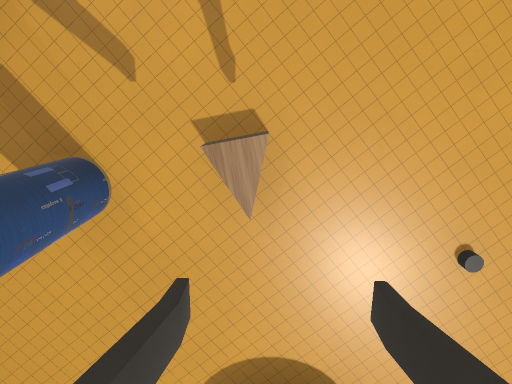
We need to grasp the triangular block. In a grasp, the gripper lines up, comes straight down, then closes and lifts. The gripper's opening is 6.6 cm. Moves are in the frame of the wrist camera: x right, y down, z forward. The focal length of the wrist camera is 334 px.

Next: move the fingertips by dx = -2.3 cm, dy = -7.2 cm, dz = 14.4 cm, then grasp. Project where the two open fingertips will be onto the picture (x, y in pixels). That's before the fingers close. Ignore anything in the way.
(196, 149) and (279, 150)

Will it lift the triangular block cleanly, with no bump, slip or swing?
Yes

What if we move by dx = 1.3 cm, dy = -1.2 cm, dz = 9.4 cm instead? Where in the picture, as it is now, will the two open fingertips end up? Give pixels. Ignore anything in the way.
(239, 232) and (342, 233)
